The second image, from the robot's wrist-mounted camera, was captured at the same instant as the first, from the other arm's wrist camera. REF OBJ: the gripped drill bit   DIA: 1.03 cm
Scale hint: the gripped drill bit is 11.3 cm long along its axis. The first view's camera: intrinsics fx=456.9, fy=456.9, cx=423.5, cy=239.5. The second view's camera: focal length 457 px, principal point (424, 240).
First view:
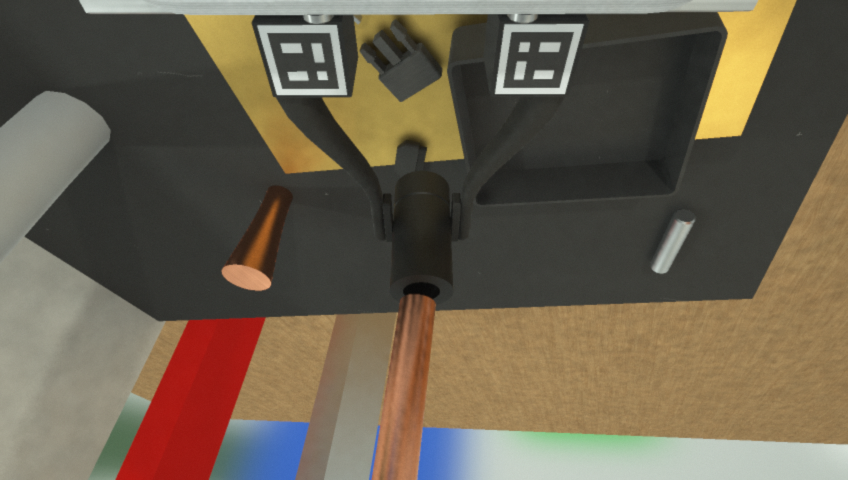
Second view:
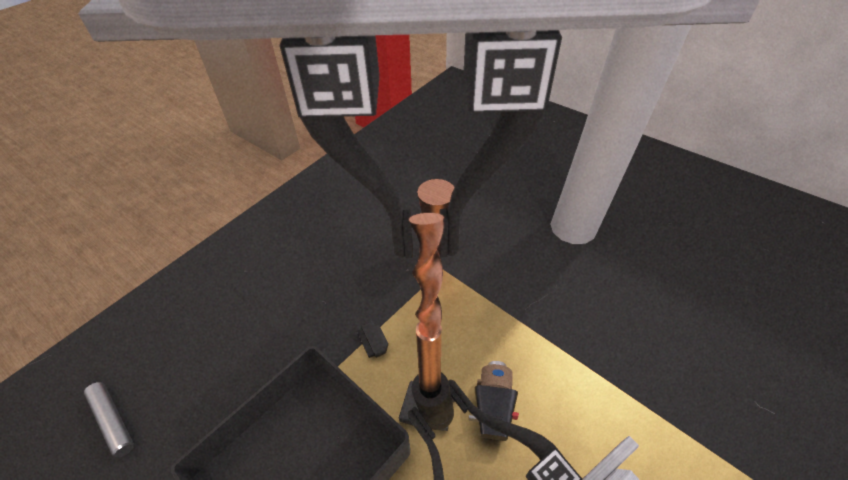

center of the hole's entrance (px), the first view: (421, 291)
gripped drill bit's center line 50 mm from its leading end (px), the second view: (428, 328)
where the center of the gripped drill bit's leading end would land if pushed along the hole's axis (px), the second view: (430, 384)
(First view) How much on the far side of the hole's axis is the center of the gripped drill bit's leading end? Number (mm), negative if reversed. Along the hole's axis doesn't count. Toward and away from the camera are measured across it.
1.3
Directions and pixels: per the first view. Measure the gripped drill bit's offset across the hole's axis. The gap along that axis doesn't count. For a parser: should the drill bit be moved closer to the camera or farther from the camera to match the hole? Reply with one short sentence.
It should be moved closer to the camera.
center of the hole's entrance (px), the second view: (430, 387)
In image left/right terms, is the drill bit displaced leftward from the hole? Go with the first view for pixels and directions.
Yes
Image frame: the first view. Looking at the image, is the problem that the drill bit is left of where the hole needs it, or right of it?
It's left of it.
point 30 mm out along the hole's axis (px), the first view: (420, 397)
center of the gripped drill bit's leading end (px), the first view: (418, 300)
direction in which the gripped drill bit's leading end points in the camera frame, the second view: [0.02, 0.66, 0.75]
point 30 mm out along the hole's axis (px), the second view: (423, 362)
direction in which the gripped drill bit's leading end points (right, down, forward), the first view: [0.11, -0.80, 0.59]
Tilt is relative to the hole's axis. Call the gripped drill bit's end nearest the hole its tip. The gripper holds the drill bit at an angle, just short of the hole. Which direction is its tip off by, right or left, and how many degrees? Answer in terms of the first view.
Right, 6.2 degrees
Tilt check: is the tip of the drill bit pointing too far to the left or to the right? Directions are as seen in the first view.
right
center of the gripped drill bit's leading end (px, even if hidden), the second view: (429, 382)
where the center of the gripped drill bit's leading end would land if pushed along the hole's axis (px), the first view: (418, 294)
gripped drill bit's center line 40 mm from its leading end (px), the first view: (398, 450)
